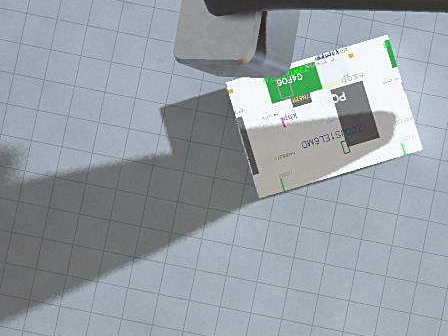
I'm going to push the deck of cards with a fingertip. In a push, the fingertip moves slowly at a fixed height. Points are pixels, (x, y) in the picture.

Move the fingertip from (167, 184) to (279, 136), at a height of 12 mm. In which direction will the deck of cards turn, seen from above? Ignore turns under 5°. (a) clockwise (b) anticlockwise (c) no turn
c
